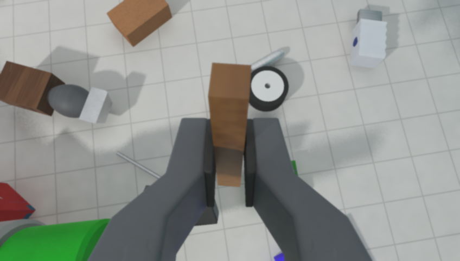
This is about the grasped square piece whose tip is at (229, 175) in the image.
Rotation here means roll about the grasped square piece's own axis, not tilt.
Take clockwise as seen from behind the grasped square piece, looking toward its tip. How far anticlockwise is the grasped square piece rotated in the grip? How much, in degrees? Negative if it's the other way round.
-5

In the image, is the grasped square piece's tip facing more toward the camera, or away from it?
away
